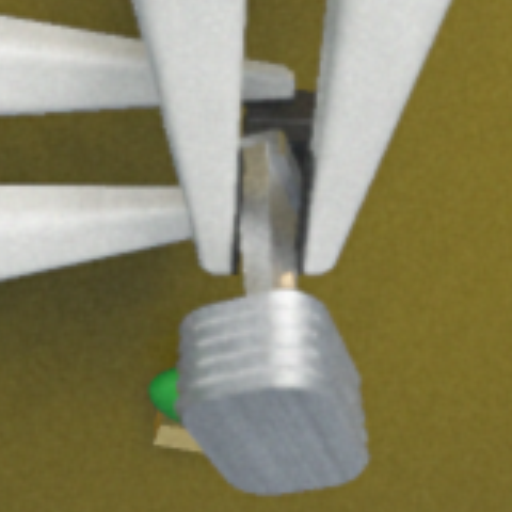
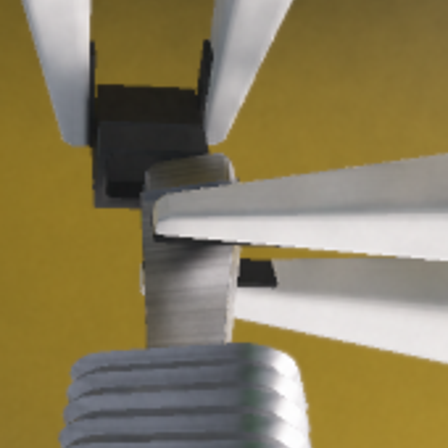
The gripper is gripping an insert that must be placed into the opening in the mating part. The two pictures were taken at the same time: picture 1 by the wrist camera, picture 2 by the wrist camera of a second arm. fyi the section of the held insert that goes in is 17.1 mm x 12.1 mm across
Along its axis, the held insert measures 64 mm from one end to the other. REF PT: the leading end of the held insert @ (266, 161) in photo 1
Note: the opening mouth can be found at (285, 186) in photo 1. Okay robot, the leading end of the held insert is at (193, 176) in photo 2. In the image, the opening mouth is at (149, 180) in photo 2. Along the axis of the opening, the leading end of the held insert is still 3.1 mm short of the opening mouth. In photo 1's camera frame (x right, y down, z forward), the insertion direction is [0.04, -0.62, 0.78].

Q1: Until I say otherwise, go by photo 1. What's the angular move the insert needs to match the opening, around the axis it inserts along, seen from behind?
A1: 23 degrees clockwise
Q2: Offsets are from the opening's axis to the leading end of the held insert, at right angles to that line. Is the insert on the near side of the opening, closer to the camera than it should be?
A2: Yes
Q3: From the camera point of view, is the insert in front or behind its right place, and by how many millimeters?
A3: In front, 9 mm
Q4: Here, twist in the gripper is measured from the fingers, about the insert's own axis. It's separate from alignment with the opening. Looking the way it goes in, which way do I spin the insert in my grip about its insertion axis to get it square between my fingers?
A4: Clockwise
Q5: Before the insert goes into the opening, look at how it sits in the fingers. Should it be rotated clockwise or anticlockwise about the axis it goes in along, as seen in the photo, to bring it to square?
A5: It should be rotated clockwise.
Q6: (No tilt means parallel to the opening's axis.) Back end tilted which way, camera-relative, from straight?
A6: Away from the camera.
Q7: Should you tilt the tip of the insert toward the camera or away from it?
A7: away
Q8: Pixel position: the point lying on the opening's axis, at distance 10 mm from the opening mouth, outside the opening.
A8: (287, 214)
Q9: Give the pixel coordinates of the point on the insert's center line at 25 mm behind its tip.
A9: (269, 251)
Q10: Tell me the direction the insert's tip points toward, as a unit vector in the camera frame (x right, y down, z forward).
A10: [0.04, -0.74, 0.67]
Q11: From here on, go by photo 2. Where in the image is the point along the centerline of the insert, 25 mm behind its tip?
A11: (190, 270)
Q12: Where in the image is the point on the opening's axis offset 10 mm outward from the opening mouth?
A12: (154, 214)
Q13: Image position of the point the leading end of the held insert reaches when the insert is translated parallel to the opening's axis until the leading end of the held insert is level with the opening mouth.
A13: (190, 166)
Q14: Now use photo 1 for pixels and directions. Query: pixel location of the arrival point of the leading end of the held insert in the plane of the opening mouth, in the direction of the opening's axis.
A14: (265, 153)
